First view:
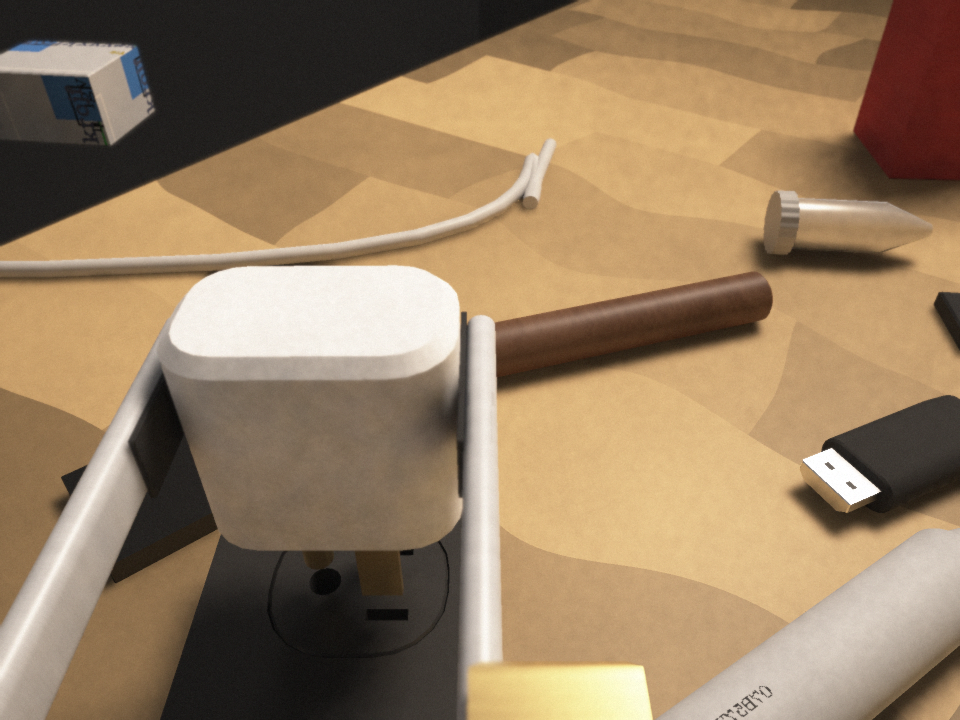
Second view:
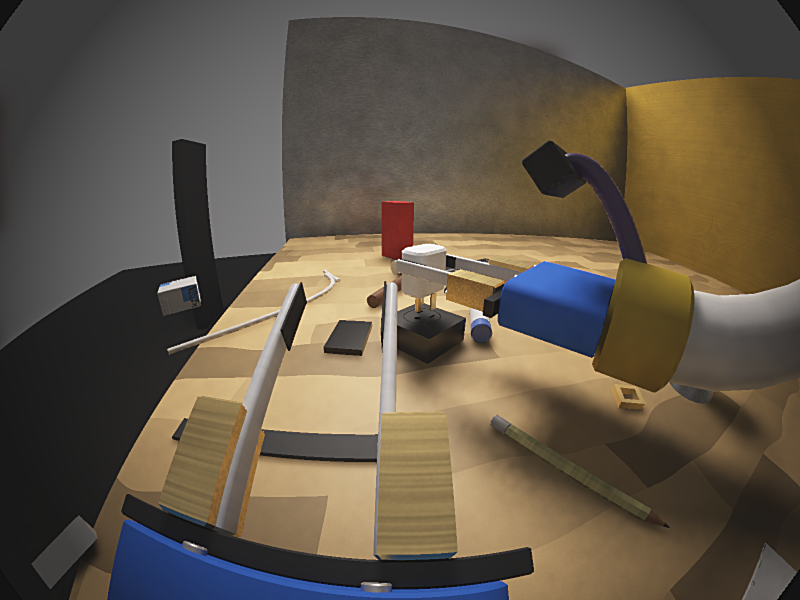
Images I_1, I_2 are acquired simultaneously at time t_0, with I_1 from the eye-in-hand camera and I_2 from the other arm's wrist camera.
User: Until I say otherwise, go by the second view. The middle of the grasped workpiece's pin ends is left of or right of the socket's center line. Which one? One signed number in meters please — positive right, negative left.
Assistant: 0.0001
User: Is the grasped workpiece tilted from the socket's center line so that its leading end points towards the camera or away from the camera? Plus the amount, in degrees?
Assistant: 0°
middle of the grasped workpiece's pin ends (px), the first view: (355, 559)
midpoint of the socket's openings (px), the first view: (360, 581)
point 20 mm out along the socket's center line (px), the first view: (346, 502)
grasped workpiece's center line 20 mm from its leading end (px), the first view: (340, 475)
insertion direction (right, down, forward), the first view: [0.01, 0.78, 0.63]
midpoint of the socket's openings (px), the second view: (422, 315)
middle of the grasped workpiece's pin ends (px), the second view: (422, 308)
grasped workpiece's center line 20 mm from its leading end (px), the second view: (423, 285)
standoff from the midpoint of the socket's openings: 0.0063 m
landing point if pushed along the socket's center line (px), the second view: (422, 316)
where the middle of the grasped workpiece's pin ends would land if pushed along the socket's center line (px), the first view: (359, 582)
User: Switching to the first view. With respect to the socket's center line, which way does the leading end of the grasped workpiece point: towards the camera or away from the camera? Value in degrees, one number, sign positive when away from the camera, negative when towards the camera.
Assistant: 0
